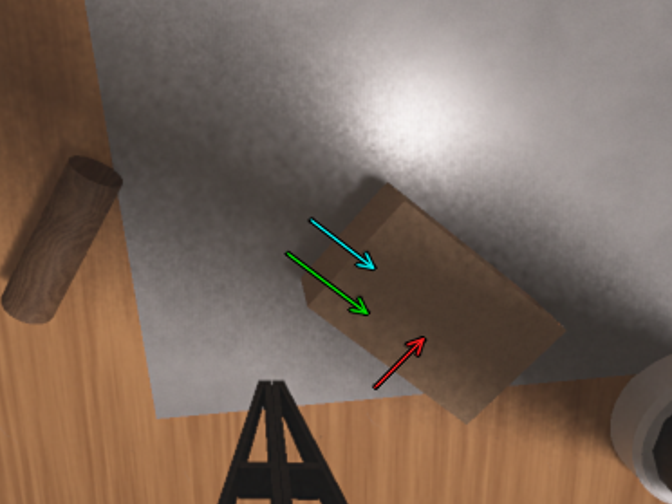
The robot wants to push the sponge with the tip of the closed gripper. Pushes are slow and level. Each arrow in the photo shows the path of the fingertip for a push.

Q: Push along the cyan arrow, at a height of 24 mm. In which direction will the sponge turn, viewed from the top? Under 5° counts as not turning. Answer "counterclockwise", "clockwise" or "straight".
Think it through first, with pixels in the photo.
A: The push goes from [311, 220] to [373, 267].
In the photo, it goes mostly right.
The center of mass is at [427, 302]. Projected to the push's height, it's at [433, 312].
The push's line passes through the center of mass.
Pushing right, through the center of mass, slides it with almost no turn.
Answer: straight
